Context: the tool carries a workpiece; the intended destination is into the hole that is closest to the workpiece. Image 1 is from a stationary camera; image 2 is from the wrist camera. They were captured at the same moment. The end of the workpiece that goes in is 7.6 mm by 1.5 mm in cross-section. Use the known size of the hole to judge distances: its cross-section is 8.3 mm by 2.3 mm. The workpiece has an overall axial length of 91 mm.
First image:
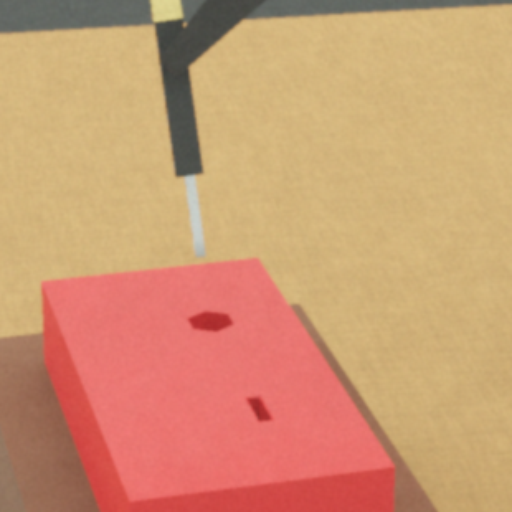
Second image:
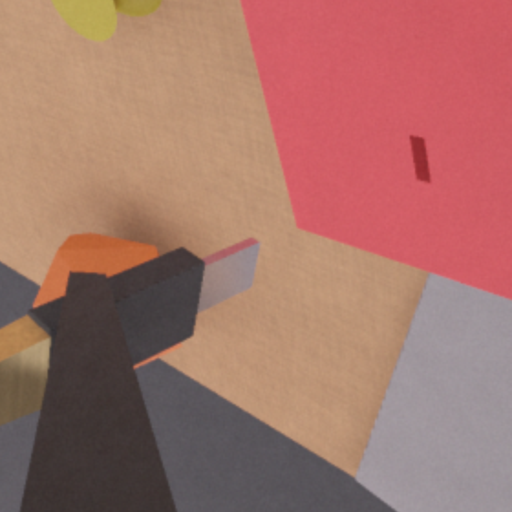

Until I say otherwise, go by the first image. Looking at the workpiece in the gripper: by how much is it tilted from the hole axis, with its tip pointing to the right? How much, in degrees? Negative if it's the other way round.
8
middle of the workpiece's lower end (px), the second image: [252, 262]
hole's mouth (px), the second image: [419, 160]
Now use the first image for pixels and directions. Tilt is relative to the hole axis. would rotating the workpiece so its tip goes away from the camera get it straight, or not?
yes
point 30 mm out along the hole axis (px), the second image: [306, 291]
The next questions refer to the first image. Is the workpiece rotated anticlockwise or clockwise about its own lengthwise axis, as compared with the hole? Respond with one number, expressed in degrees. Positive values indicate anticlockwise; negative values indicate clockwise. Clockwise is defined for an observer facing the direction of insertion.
-11
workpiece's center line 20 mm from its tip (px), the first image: [182, 129]
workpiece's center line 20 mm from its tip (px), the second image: [147, 310]
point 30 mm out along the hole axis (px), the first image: [259, 240]
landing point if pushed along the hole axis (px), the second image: [360, 146]
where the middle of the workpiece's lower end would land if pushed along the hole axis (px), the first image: [201, 415]
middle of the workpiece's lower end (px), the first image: [200, 255]
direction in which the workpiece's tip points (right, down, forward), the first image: [0.14, 0.99, 0.02]
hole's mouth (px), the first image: [259, 408]
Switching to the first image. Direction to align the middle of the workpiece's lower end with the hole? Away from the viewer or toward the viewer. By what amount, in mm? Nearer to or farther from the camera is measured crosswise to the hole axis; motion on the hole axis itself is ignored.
away, 2.5 mm
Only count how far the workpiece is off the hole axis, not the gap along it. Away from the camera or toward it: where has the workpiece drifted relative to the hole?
Toward it
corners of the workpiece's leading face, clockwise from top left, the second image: [252, 236], [260, 241], [252, 287], [244, 281]
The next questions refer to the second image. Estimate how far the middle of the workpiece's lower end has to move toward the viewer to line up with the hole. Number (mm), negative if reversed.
6.0
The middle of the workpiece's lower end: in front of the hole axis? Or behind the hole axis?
behind
